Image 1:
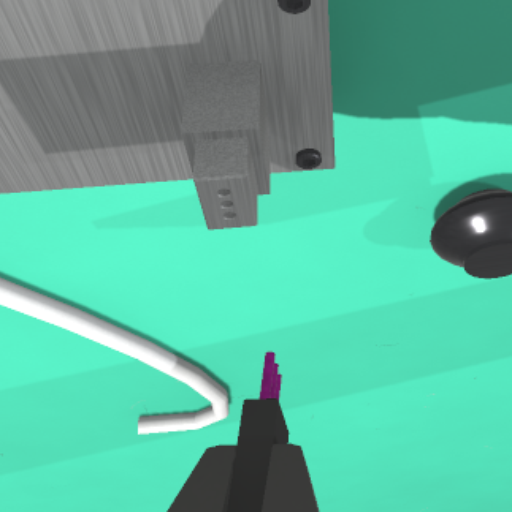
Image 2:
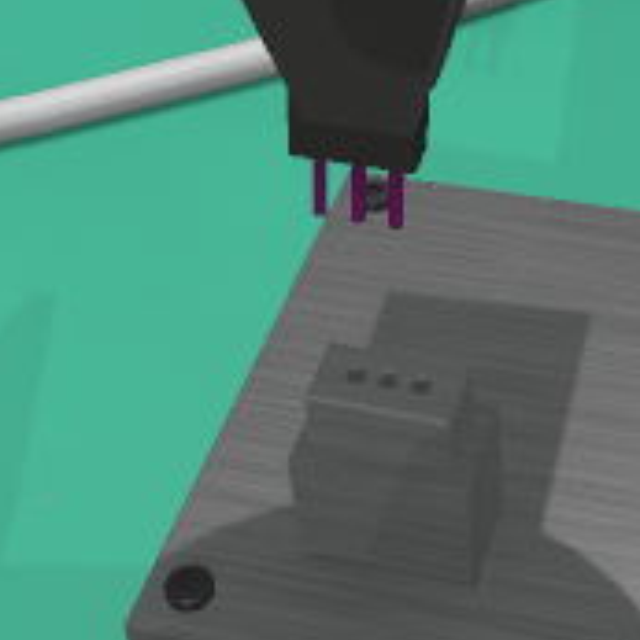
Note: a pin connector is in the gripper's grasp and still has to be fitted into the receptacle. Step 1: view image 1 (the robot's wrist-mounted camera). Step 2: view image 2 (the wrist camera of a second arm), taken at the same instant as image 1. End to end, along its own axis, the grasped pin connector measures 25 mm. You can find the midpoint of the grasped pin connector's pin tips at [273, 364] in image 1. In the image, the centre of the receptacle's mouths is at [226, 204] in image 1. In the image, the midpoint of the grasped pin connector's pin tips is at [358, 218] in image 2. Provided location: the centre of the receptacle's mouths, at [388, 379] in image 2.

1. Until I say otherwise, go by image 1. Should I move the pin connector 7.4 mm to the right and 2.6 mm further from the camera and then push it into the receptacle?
No. That move goes the wrong way. Tilt the pin connector's tail end 7° to the right and 2° further from the camera, pivoting on its leading end. Turn it 3° clockwise, as seen from its tail end. Move the pin connector 7.4 mm to the left and 2.6 mm further from the camera. Then push it straight in.
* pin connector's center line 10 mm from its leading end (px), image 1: [264, 437]
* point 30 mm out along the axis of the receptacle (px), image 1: [220, 384]
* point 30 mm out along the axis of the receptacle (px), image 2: [364, 153]
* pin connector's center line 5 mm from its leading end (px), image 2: [358, 172]
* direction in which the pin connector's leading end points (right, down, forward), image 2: [-0.03, 0.85, 0.52]
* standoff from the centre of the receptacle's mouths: 28.8 mm
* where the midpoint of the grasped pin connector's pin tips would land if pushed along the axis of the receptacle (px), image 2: [382, 436]
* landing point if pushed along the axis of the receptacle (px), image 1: [272, 195]
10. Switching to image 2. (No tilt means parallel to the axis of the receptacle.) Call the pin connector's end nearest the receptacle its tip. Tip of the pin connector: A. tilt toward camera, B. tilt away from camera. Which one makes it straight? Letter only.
B
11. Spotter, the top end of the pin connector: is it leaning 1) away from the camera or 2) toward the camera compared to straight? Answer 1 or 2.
1
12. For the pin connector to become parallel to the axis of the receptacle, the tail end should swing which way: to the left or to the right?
left
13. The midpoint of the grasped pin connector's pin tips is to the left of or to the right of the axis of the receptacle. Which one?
left
